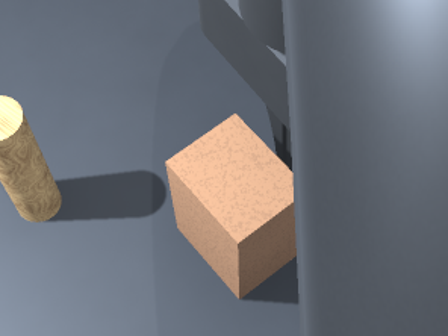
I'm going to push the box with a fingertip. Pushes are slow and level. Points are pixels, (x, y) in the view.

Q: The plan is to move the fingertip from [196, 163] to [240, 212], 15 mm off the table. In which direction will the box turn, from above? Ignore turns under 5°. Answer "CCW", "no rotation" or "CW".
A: CW
